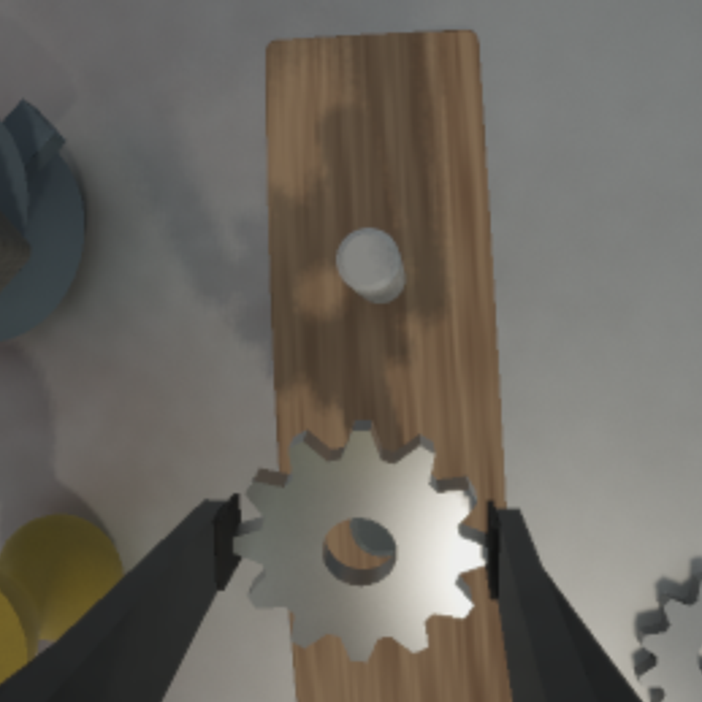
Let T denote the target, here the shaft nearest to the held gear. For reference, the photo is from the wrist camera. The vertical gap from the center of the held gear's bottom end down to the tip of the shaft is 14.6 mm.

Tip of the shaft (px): (381, 527)

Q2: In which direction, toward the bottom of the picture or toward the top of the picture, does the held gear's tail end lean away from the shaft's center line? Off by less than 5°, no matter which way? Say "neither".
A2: Down
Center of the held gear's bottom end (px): (361, 536)
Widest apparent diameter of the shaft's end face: 51 px
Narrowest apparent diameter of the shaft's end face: 49 px
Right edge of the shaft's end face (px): (407, 527)

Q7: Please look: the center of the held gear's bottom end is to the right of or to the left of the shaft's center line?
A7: Left

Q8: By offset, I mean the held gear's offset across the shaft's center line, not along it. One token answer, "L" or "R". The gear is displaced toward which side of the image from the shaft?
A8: L
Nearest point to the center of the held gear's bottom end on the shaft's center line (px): (378, 542)
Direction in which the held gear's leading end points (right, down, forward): [-0.03, -0.05, 1.00]
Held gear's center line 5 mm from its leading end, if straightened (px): (359, 542)

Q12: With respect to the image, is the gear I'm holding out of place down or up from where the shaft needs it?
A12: up

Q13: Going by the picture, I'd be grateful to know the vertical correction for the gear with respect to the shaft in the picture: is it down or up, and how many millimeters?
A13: Down, 1 mm
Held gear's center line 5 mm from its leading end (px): (360, 547)
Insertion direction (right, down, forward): [-0.02, 0.15, 0.99]
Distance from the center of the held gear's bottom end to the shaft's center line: 3 mm
